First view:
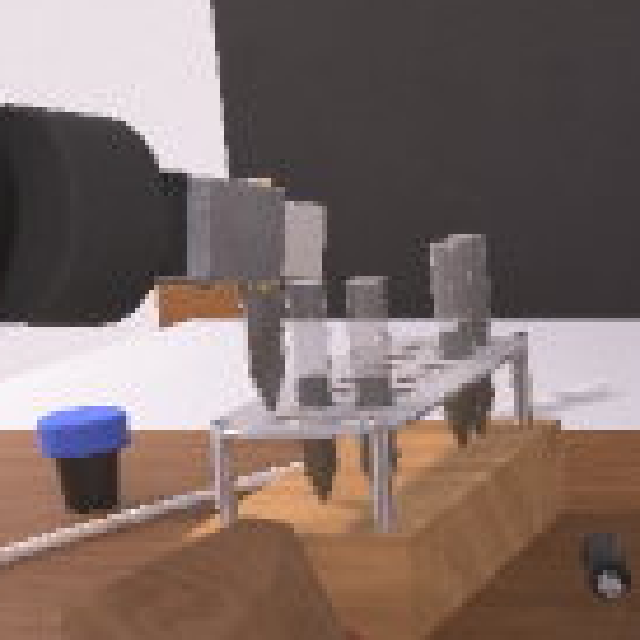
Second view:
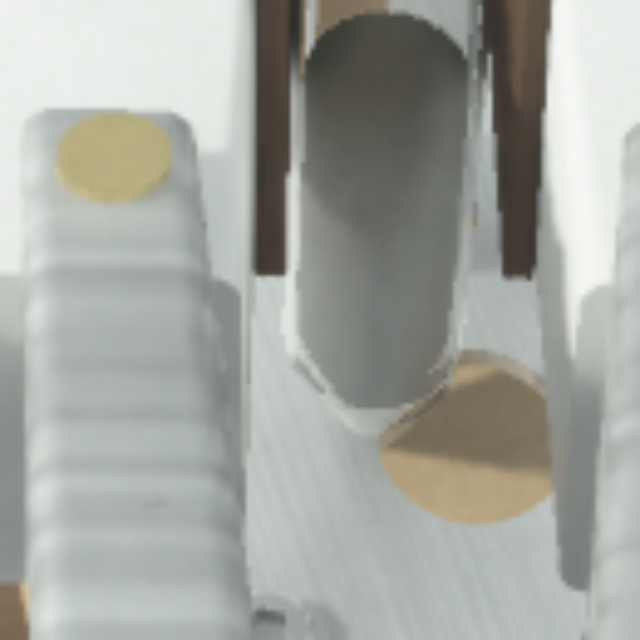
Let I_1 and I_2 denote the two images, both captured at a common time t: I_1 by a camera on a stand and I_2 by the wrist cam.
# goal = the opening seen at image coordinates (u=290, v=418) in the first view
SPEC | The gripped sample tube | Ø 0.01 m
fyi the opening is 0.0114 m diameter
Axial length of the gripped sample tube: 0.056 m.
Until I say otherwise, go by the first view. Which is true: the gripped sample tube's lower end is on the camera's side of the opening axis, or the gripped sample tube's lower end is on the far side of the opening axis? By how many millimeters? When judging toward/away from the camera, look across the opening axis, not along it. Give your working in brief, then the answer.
The first view: lower end at (271, 410), opening at (290, 418)
The second view: lower end at (368, 417), opening at (473, 434)
Let g be the gap along the axis, d the offset away from the first view's camera, and s the offset to the right in the first view
s ≈ -4.6 mm
In the first view it looks 2.4 mm out along the axis: 0.98 g + 0.19 d = 2.4
In the second view it looks -6.1 mm across the axis (right is positive): -0.73 d + 0.68 s = -6.1
Solving: g = 1.7 mm, d = 4.1 mm
Answer: Far side, 4.1 mm

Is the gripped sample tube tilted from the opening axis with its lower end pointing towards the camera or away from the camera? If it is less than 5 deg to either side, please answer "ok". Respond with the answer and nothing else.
ok

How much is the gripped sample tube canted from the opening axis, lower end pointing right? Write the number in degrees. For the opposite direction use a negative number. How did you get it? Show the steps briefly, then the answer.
Lower end at (271, 410)
50 mm back along its center line: (253, 207)
If it were straight, that would be at (251, 207)
The difference has a component of 1.8 px right
At about 4.14 px/mm, that's 1.8 / 4.14 = 0.4 mm
Its rear end leans asin(0.4 / 50) = 0° that way
Answer: 0
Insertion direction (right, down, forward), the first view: [0.08, 0.95, 0.29]
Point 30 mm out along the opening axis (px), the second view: (497, 120)
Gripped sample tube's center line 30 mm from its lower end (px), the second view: (386, 99)
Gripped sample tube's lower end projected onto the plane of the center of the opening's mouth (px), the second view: (368, 432)
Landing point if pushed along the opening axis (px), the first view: (271, 417)
